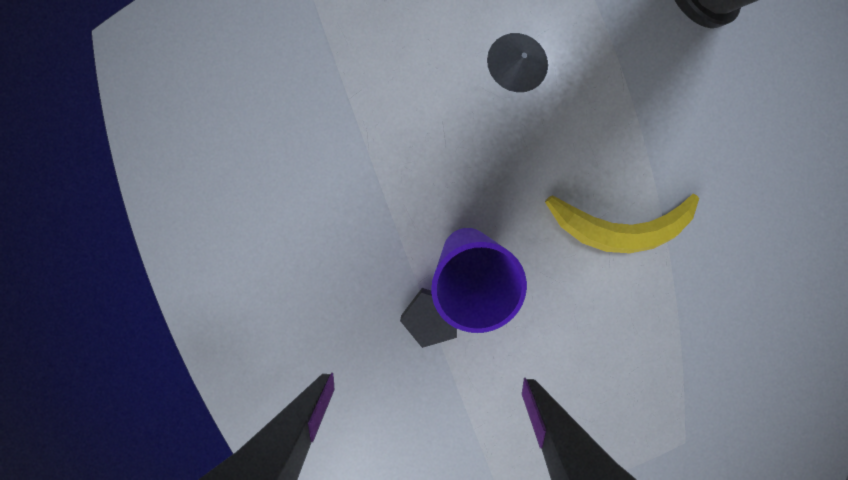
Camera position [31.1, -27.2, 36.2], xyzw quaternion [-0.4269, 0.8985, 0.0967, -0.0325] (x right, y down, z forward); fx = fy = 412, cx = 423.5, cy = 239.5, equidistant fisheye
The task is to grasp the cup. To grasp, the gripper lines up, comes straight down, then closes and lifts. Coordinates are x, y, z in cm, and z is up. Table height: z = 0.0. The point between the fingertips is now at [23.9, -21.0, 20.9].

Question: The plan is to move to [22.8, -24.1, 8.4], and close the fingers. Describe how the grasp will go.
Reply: It's held firmly, and lifts cleanly.
